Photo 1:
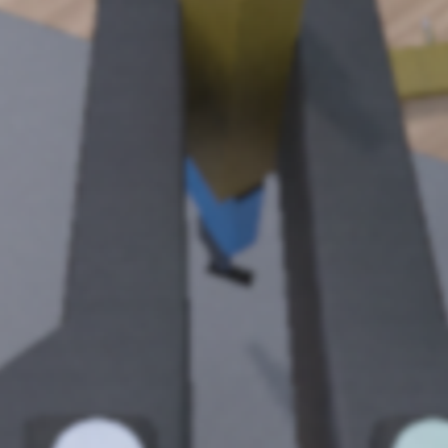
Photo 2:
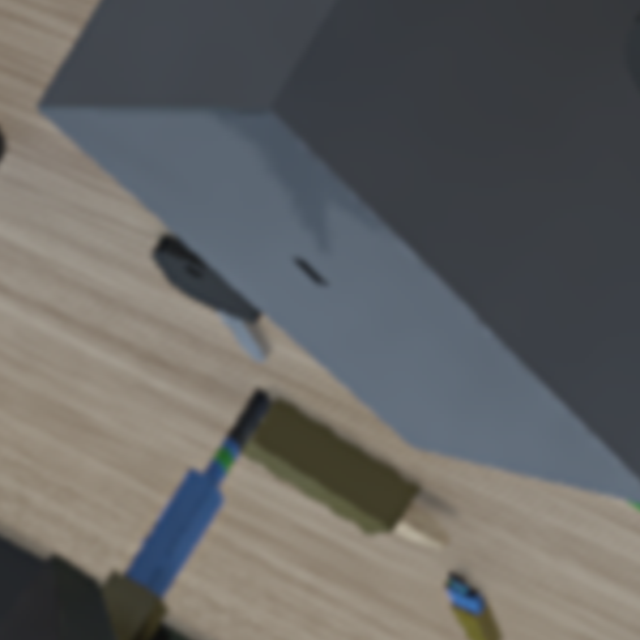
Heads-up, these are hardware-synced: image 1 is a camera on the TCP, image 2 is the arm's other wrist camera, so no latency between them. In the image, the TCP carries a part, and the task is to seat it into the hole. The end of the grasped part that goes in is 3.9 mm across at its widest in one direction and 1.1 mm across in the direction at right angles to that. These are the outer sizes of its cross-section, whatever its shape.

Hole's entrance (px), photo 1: (230, 272)
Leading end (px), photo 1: (214, 251)
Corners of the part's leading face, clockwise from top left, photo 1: (196, 235), (207, 229), (232, 267), (220, 273)
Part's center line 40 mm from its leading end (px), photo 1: (235, 37)
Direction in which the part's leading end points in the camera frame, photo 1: [0.00, 0.51, 0.86]
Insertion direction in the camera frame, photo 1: [0.00, 0.51, 0.86]
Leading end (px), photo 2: (264, 395)
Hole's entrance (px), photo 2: (309, 271)
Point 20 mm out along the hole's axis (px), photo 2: (192, 458)
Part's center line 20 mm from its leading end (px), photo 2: (146, 582)
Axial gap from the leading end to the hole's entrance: 12.2 mm
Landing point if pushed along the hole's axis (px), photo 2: (337, 279)
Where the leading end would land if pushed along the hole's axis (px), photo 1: (209, 299)
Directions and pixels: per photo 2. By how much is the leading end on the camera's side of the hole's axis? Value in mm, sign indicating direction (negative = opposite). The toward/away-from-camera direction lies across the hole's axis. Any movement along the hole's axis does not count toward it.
1.9
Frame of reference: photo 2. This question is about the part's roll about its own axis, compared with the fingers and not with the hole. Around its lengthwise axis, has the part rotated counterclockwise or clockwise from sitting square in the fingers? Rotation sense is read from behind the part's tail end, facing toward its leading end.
Counterclockwise
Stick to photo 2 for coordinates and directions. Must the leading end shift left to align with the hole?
Yes
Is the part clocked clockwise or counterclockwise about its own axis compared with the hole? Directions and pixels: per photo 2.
Clockwise
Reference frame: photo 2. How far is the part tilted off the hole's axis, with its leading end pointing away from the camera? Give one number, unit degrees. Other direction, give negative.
0
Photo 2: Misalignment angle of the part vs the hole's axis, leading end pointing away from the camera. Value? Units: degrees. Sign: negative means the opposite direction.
0
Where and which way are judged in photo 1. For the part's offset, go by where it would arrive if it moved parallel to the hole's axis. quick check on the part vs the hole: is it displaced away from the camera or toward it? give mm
toward the camera, 2.7 mm
